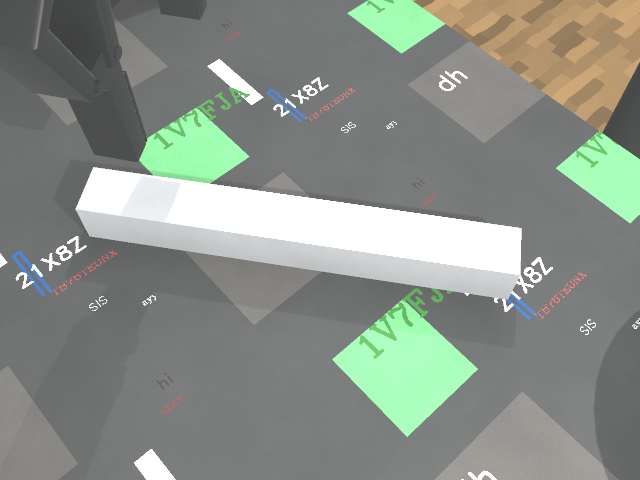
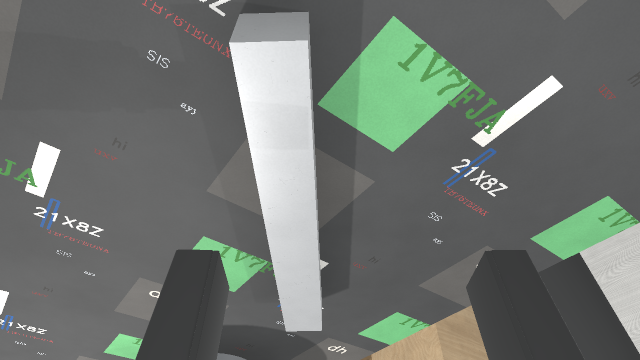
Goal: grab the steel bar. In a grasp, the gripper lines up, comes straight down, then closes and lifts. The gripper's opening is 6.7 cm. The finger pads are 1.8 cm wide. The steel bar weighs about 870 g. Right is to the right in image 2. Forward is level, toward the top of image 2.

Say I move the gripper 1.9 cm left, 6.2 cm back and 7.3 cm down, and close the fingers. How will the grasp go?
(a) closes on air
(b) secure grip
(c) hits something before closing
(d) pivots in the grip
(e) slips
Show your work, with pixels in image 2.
Open fingertips: [232, 214] and [361, 215]
Their height above the table: 0.7 cm
Way in: clear.
The fingers overlap it by 1.6 cm from their tips.
Width at the pads: 2.4 cm
Once gripped, the pads press on it head-on.
Weight: about 870 g
Center of mass: [293, 221], 0.1 cm horizontally from the middle of where it's gripped
The pads can hold that.
Answer: b
